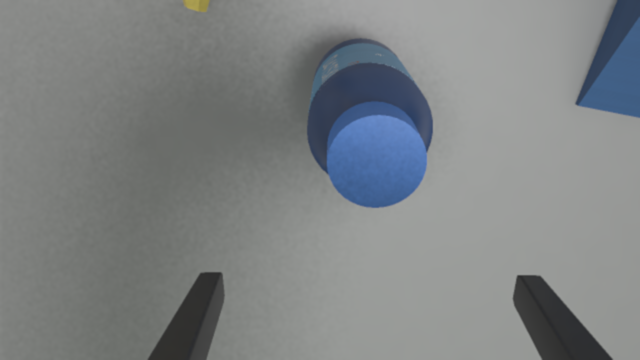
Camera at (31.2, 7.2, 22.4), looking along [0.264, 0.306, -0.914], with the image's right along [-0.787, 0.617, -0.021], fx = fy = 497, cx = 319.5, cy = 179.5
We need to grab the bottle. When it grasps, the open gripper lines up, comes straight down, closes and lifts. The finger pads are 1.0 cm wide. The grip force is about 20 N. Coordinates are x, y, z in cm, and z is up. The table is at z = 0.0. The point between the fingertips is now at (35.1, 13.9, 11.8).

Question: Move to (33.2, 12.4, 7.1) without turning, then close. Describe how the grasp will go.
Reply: It's held firmly, and lifts cleanly.

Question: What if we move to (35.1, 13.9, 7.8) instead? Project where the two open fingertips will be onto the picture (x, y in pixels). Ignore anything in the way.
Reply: (247, 213) and (473, 215)

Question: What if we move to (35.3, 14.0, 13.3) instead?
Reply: (208, 328) and (533, 332)
